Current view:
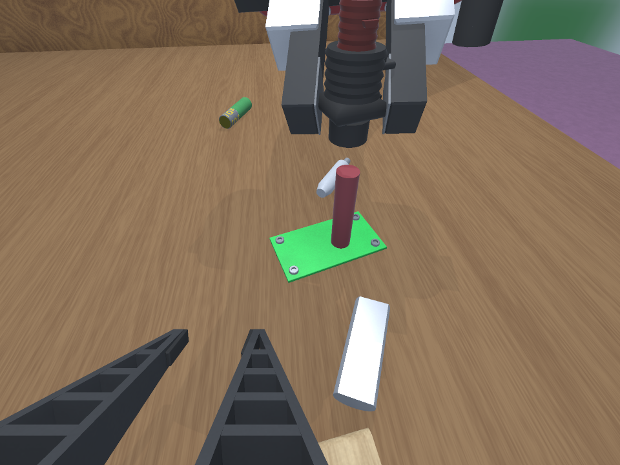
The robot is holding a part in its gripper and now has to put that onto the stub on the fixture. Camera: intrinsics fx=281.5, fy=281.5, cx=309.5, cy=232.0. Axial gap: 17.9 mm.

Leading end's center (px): (347, 138)
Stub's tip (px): (348, 171)
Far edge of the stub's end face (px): (348, 164)
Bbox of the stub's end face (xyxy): [336, 164, 359, 178]
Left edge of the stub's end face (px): (336, 170)
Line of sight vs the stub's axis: 56 degrees
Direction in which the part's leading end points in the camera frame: [0.01, 0.69, 0.72]
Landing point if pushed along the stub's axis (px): (344, 171)
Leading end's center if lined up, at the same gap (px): (351, 138)
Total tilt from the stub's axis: 0 degrees
